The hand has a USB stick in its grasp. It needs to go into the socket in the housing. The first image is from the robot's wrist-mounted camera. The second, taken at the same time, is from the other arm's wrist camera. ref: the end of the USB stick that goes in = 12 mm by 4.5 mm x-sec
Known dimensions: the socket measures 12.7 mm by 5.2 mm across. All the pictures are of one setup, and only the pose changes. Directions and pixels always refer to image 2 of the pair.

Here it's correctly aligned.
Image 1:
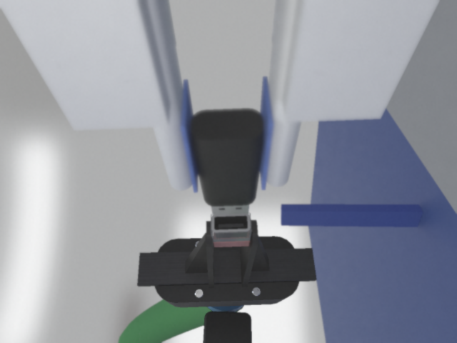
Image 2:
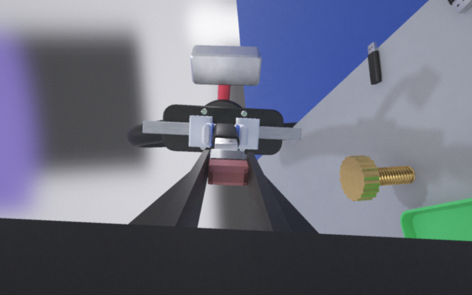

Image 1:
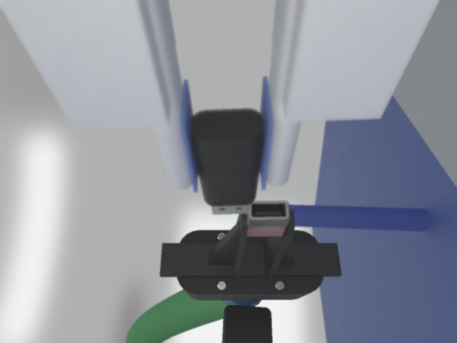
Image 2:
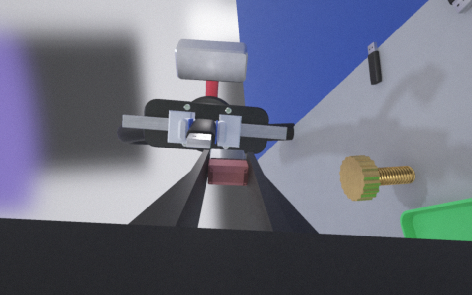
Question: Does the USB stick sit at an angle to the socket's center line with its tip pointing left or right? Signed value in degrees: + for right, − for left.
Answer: 0
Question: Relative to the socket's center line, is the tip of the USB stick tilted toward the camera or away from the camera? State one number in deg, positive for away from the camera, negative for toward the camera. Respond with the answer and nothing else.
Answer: 0
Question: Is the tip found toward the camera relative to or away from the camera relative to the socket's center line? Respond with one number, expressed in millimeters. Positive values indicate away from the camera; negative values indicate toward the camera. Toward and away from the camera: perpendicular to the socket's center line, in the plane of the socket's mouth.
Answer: -2.1
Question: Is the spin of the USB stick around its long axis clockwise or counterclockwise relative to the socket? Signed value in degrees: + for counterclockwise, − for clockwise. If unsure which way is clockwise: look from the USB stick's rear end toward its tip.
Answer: 2
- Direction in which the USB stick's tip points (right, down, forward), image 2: [0.05, 0.27, -0.96]
